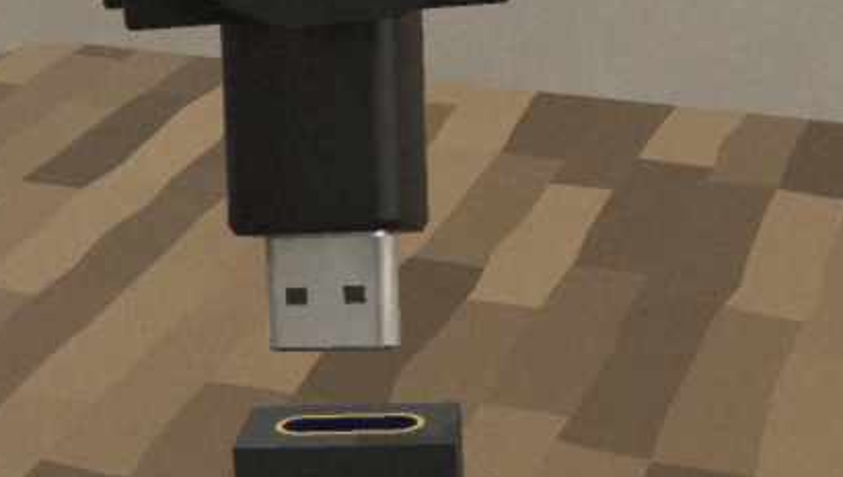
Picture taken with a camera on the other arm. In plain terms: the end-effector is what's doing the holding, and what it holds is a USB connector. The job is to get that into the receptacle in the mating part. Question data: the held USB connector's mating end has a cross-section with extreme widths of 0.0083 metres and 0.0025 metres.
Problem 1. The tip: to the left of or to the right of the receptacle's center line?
Left

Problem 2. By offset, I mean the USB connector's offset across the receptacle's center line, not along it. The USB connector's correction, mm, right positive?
0.7 mm

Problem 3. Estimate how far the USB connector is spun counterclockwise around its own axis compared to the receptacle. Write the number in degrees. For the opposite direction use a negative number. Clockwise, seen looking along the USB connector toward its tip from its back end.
-11

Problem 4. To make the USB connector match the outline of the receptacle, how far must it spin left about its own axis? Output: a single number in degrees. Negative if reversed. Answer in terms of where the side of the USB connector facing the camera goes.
-11

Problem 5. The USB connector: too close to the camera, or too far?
Too close

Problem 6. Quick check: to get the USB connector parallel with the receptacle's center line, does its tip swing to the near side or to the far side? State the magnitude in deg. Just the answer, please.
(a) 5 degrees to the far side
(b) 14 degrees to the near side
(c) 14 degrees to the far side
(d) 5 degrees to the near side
c

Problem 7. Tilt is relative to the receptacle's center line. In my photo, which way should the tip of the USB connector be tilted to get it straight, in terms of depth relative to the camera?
Away from the camera

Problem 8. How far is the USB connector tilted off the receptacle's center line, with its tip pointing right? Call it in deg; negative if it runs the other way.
-2

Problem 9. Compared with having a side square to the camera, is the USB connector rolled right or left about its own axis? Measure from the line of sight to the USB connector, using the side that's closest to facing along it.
Left

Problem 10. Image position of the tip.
(333, 350)

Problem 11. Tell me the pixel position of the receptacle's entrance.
(349, 424)

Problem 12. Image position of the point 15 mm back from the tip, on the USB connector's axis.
(325, 99)

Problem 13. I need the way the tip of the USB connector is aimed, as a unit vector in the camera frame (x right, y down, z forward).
[0.03, 1.00, 0.09]

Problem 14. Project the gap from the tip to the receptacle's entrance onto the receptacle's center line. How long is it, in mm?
5.4 mm

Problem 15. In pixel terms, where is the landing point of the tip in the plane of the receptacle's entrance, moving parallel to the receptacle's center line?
(339, 433)

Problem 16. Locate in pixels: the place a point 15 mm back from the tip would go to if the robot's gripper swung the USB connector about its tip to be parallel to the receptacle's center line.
(317, 101)

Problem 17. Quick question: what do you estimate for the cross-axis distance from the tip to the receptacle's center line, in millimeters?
1.6 mm
